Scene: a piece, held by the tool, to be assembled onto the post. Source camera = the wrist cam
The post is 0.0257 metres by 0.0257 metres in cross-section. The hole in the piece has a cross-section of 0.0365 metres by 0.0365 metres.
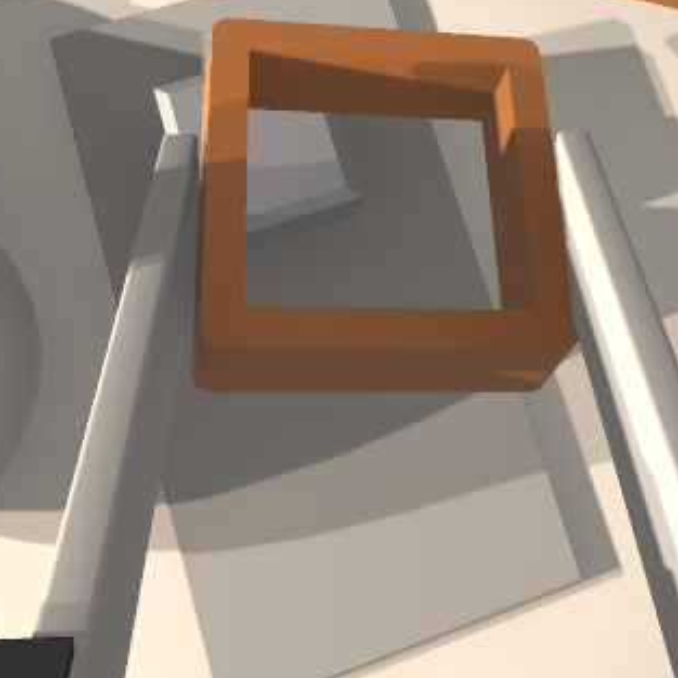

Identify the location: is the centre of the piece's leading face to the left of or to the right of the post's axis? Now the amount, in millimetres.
16.8 mm right

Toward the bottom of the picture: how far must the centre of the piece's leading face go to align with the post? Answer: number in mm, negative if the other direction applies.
-14.7

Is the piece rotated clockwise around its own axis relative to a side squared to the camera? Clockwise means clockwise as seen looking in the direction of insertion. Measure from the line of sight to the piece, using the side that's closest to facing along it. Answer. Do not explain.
no

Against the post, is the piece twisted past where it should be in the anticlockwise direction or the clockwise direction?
clockwise

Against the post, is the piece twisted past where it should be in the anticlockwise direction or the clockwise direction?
clockwise

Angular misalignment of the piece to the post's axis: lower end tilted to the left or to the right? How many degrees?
8° left

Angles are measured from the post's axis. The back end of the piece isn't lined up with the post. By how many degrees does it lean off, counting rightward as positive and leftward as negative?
+8°

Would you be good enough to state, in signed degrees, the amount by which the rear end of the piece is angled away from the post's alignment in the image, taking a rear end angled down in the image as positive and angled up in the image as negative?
-19°

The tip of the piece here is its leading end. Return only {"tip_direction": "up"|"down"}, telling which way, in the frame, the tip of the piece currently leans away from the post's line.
{"tip_direction": "down"}
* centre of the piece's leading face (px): [367, 227]
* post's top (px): [256, 139]
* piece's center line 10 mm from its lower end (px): [380, 193]
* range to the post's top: 19.7 cm

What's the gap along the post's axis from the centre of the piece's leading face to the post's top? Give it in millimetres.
Unclear when looking along the axis: probably 0 to 17 mm. A look from the side would settle it.
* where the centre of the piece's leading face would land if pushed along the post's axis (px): [365, 238]
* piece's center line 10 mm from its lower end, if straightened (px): [369, 217]
